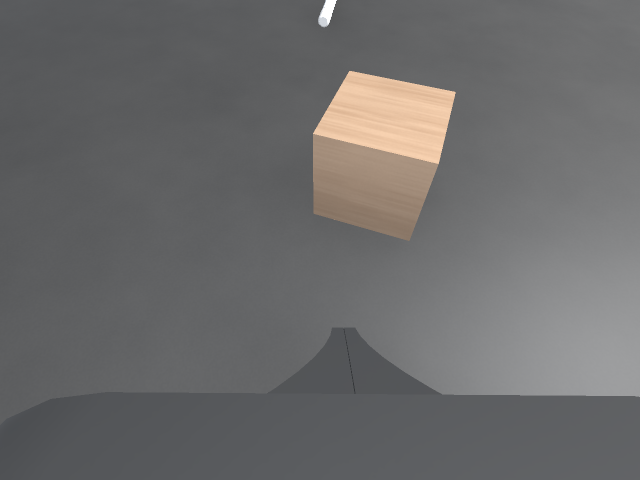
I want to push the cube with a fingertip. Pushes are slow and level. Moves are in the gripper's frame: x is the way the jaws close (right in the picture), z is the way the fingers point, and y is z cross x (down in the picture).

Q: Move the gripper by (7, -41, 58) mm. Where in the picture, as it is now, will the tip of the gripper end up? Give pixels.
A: (353, 176)

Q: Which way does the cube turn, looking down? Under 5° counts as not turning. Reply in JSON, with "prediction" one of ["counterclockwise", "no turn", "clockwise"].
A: {"prediction": "clockwise"}

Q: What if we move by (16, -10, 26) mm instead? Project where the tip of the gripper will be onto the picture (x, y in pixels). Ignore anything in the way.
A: (381, 274)
